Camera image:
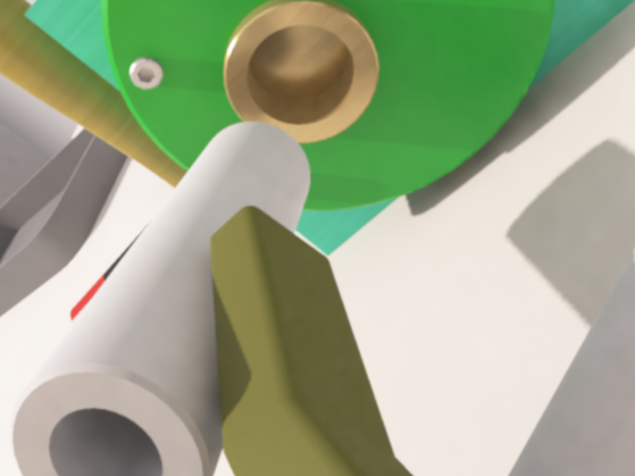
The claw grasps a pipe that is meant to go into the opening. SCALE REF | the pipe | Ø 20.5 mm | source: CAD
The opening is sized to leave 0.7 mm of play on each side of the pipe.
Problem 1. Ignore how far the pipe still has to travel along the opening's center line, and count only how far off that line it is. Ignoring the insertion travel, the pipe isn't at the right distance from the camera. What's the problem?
It's too far from the camera.

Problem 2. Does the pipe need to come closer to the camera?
Yes.

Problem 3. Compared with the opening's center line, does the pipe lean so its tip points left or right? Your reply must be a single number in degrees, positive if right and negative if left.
10

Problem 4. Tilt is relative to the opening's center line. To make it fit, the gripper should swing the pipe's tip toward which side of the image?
Left

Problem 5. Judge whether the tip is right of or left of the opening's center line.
Left

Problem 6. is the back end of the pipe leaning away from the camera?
no

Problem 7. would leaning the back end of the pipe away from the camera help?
yes

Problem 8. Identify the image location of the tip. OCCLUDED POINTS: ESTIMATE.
(255, 174)

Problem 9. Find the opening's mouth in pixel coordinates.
(300, 76)

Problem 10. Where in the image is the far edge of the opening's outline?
(303, 124)

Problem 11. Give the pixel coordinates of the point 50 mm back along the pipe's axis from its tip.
(184, 308)

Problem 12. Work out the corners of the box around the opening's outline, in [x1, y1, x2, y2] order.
[247, 25, 355, 124]

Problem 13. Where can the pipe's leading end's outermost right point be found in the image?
(310, 173)

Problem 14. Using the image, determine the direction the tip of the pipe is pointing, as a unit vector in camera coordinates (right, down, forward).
[0.23, -0.30, 0.92]

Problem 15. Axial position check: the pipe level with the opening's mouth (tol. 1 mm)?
No

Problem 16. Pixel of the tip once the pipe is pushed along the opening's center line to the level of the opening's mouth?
(254, 124)
